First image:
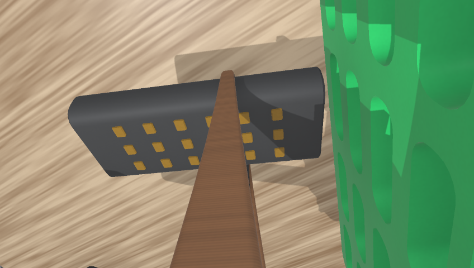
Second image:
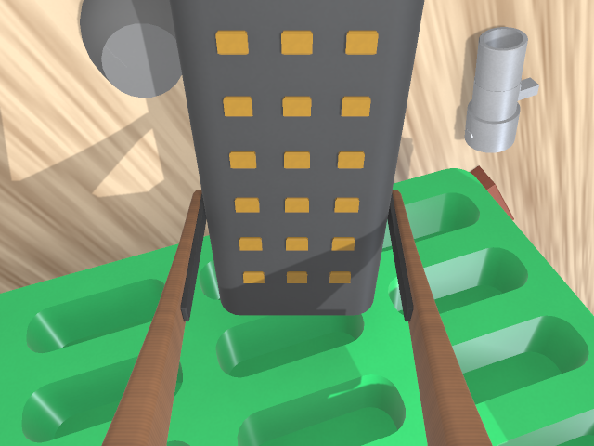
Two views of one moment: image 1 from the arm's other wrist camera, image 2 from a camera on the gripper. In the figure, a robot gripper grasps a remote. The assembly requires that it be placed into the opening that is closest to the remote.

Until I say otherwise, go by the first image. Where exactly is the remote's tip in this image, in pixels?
(319, 115)
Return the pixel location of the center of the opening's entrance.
(354, 124)
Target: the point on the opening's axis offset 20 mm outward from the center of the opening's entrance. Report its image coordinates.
(302, 133)
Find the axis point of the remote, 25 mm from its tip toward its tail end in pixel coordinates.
(256, 122)
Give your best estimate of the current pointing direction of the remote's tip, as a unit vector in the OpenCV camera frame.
[0.99, -0.10, -0.10]
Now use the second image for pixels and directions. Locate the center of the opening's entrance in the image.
(290, 334)
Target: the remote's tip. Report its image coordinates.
(297, 293)
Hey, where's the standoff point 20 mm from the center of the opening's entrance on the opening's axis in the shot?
(283, 293)
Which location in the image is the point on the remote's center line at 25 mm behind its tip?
(297, 230)
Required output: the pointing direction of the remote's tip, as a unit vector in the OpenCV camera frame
[0.00, 0.70, 0.71]
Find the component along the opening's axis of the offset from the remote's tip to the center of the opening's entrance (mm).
12
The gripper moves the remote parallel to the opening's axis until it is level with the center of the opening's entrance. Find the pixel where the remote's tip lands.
(300, 318)
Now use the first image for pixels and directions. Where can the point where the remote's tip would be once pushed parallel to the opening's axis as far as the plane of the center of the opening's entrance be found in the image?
(350, 110)
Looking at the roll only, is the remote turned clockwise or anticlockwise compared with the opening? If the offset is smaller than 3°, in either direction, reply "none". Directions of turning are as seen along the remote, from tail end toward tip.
Clockwise
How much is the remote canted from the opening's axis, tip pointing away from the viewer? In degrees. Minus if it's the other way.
2
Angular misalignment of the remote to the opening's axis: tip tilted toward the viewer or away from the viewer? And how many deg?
2° away
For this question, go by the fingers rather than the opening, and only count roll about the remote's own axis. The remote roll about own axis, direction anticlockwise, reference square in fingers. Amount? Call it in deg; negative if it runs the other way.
0
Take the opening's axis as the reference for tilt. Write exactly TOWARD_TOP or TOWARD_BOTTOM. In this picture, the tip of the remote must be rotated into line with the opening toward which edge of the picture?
TOWARD_TOP
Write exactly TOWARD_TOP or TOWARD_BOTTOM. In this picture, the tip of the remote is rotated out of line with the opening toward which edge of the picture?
TOWARD_BOTTOM
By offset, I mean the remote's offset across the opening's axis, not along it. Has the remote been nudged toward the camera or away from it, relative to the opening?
Away from it
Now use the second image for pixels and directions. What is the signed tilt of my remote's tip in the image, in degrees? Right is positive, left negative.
-5°
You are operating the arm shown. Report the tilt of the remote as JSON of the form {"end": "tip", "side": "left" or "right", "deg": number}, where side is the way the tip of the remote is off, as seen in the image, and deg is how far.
{"end": "tip", "side": "left", "deg": 5}
